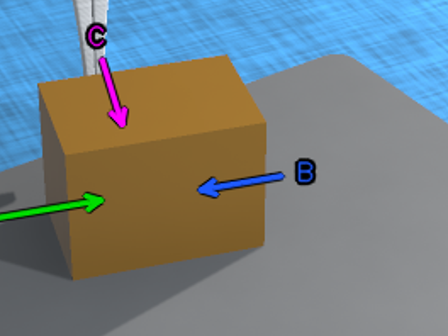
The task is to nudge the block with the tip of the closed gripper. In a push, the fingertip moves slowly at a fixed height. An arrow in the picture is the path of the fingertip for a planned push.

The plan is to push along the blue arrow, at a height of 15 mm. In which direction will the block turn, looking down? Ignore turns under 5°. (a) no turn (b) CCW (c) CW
a
